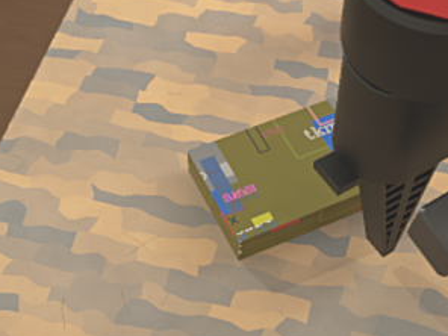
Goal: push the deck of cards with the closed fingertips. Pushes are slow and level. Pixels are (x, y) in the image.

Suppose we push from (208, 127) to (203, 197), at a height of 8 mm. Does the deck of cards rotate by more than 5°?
Yes.
